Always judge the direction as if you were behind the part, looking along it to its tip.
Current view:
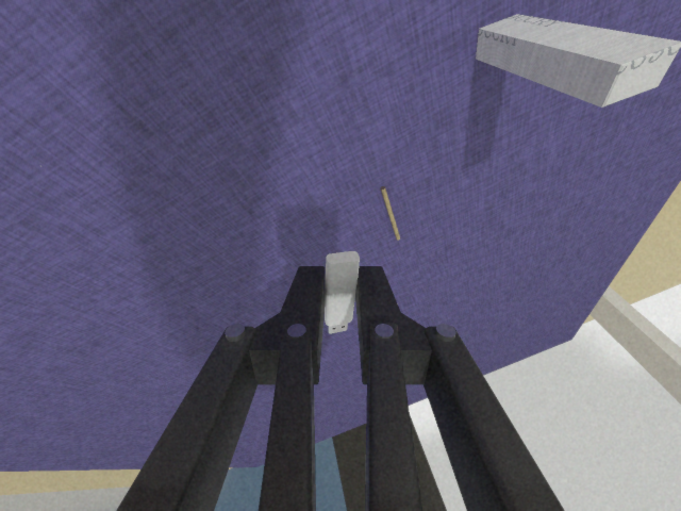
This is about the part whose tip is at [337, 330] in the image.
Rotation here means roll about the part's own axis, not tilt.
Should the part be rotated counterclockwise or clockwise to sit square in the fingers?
Clockwise

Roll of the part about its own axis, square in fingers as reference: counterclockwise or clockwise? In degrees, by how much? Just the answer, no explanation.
Counterclockwise, 14.9°
